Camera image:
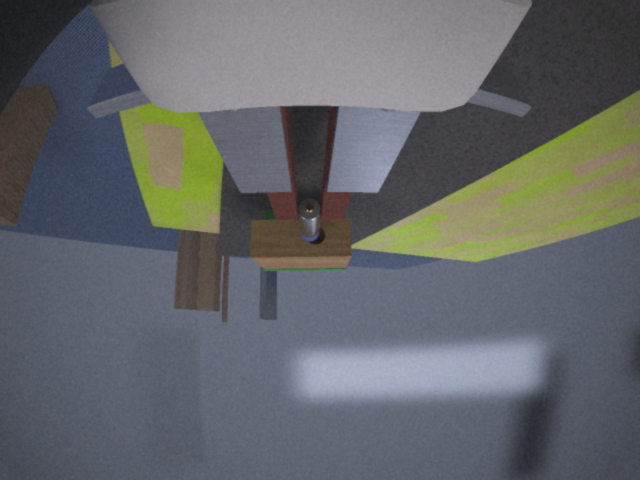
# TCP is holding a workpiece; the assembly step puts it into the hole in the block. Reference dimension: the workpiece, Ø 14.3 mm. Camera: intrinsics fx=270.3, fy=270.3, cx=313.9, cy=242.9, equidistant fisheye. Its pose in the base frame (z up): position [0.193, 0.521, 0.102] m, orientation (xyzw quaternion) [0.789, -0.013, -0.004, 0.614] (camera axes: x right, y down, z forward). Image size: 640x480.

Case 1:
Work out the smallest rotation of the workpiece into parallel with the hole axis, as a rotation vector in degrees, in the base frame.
[0, 0, 2]
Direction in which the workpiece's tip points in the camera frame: [-0.02, 0.25, 0.97]
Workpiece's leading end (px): (309, 232)
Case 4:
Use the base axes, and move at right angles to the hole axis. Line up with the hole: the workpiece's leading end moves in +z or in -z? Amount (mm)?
+z, 1.5 mm
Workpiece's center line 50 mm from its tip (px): (309, 208)
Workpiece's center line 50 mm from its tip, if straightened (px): (306, 208)
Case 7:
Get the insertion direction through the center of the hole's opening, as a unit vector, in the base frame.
[0.00, -1.00, 0.00]
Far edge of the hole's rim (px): (314, 226)
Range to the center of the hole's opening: 21.0 cm
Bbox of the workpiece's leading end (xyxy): [300, 223, 318, 241]
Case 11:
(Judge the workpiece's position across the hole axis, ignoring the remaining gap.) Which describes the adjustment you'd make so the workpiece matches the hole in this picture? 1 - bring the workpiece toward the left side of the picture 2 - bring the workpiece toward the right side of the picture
2
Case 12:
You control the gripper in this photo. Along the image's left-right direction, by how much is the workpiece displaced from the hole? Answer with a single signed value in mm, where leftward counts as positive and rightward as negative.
+4.4 mm
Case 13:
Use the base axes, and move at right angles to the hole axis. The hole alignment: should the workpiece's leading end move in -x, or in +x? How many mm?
+x, 4.6 mm
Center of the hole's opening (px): (315, 235)
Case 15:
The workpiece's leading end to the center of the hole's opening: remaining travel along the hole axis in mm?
Can't tell exactly at this size: probably 0 to 7 mm. A closer look would settle it.
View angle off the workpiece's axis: 17°
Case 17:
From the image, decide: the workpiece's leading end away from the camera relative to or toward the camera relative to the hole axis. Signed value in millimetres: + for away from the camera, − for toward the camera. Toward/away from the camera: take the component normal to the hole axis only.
2.0
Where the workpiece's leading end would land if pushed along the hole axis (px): (309, 233)
